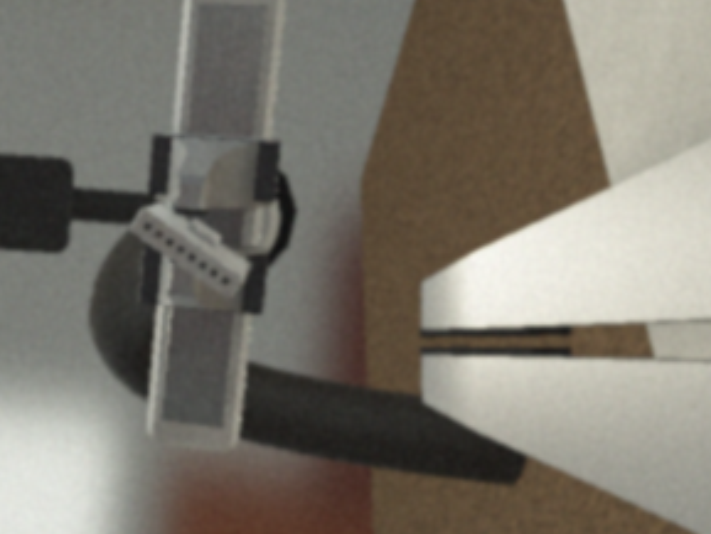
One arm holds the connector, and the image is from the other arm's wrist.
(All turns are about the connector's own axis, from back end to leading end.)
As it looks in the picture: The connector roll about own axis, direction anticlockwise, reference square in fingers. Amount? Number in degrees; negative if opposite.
-30
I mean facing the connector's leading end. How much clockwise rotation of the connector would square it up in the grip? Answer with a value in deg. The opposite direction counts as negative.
-30
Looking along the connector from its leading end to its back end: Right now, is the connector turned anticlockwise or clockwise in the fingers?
clockwise
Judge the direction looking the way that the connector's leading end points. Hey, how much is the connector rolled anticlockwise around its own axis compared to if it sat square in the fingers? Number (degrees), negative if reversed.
+30
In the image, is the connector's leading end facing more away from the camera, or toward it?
toward
